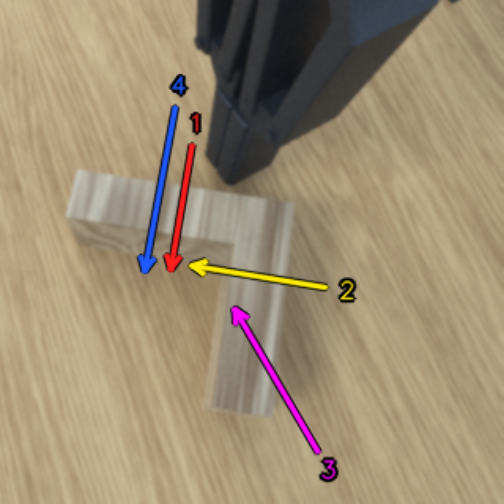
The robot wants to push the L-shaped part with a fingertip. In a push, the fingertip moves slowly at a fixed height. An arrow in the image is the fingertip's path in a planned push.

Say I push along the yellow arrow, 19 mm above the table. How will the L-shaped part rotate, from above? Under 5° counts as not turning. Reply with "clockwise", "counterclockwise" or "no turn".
no turn

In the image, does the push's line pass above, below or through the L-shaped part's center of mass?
Through it

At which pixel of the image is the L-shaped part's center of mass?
[204, 268]

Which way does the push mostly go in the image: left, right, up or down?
left

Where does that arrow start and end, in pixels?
From [325, 287] to [192, 265]
